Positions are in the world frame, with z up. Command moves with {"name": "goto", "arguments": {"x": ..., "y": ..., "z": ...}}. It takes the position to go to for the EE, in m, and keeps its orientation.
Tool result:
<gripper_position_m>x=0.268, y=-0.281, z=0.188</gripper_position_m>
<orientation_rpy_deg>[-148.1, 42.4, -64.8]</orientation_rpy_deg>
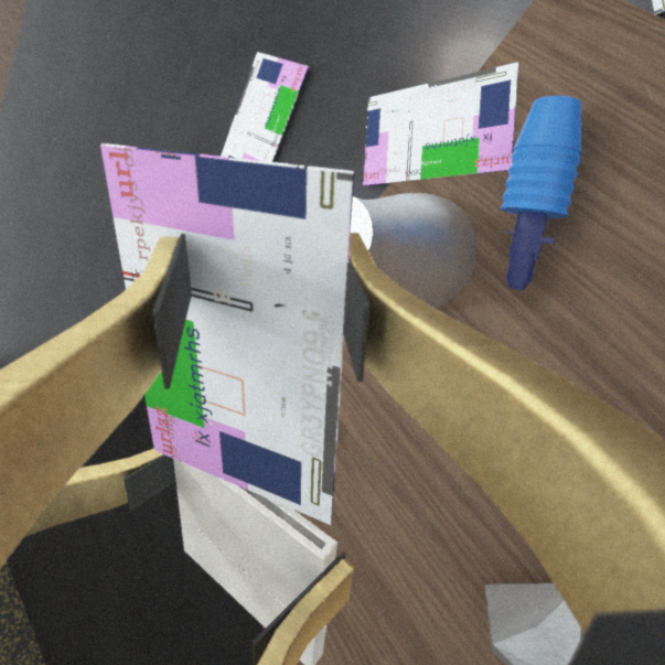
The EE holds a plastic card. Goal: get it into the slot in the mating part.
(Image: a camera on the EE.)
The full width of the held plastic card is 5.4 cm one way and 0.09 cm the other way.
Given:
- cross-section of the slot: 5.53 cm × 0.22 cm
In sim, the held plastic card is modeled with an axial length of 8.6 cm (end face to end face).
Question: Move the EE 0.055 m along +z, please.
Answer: {"name": "goto", "arguments": {"x": 0.268, "y": -0.281, "z": 0.243}}
